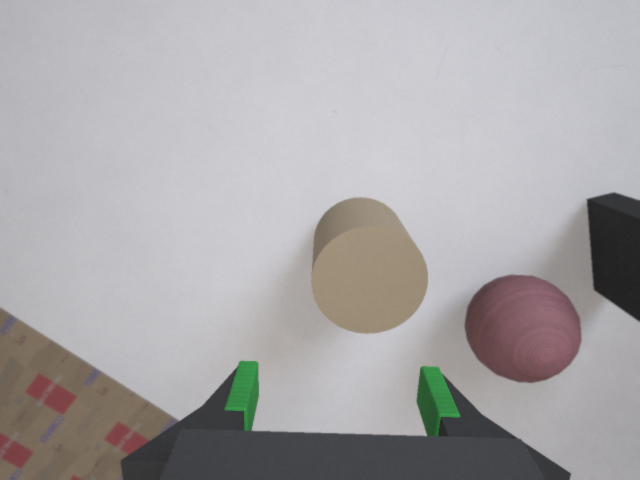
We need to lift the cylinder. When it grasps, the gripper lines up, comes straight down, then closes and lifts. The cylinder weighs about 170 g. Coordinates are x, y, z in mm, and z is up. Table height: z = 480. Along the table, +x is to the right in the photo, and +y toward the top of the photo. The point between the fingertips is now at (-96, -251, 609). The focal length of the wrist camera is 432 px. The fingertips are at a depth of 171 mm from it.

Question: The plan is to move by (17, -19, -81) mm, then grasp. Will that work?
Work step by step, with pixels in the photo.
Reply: Open fingertips: (307, 321) and (414, 324)
Their height above the table: 48 mm
Way in: clear.
The fingers overlap it by 19 mm from their tips.
They only catch its edge, so the first finger pushes it aside.
Answer: No
